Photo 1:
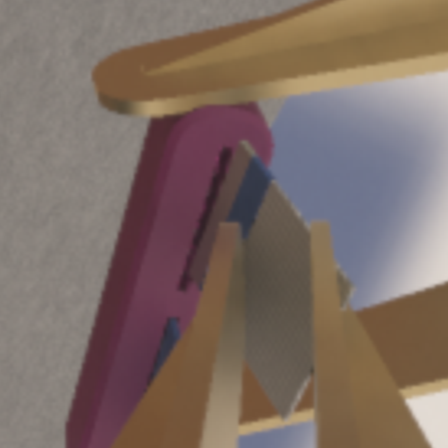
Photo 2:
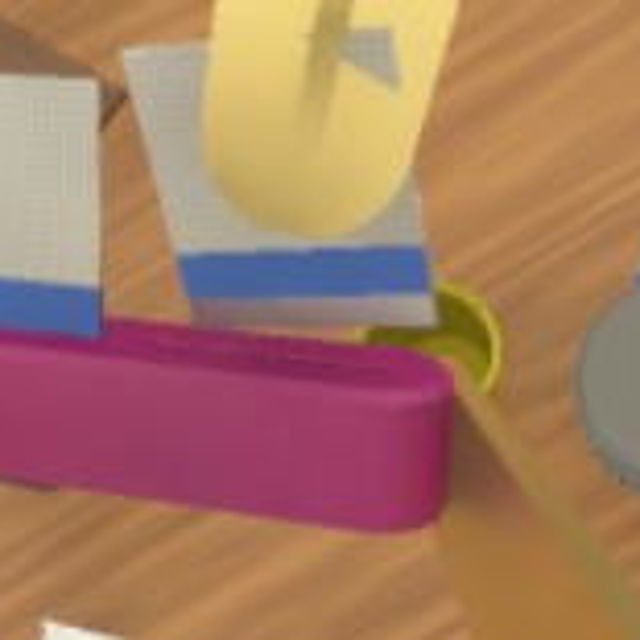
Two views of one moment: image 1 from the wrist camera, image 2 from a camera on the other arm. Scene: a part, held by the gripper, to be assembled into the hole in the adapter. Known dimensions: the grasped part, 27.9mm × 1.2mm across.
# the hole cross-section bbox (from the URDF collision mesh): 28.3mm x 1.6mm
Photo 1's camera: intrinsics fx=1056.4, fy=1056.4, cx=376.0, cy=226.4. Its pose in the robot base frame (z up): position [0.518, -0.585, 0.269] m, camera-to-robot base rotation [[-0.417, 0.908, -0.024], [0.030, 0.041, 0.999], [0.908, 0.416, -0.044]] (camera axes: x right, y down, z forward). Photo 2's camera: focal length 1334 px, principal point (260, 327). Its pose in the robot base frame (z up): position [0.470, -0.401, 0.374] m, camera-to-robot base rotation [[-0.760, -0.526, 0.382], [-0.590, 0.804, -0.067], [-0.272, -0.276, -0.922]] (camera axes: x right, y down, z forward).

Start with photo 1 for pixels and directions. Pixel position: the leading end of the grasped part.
(216, 209)
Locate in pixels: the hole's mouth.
(204, 222)
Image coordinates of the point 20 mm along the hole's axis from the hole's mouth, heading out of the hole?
(226, 291)
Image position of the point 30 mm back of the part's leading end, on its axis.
(306, 340)
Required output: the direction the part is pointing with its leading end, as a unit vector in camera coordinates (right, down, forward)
[-0.52, -0.65, 0.55]
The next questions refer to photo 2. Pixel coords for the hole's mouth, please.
(268, 355)
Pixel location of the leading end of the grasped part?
(313, 325)
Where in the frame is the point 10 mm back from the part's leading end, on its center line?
(296, 247)
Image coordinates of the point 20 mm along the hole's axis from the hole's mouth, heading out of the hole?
(271, 180)
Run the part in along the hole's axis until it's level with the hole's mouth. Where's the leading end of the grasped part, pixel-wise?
(312, 360)
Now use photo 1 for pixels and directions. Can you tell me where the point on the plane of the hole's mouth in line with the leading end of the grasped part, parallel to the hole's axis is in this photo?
(211, 196)
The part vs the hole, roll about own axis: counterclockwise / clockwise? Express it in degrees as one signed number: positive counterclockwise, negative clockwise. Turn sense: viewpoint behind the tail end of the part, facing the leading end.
+1
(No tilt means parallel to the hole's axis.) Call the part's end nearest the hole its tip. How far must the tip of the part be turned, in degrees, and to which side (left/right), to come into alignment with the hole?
12 degrees, right
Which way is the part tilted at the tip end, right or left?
Left
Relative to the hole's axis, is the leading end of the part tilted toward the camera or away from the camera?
toward
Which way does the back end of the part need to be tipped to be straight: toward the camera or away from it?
The back end needs to be tipped toward the camera.
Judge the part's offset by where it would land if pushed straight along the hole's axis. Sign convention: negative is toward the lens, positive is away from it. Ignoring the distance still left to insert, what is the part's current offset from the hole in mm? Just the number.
-4.4
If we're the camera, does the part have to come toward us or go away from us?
away from us
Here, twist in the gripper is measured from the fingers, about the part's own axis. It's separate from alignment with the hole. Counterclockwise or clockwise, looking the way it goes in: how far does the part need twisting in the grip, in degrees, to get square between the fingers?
counterclockwise, 24 degrees
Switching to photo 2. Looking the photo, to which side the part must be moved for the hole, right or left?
Left
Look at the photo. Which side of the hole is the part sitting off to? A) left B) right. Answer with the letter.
B
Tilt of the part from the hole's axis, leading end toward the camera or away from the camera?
away
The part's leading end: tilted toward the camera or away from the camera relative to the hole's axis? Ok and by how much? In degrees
away, 16°
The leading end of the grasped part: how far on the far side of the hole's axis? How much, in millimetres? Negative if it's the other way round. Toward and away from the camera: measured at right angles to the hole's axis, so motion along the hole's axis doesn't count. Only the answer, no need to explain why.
-1.3
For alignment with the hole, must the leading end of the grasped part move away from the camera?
yes
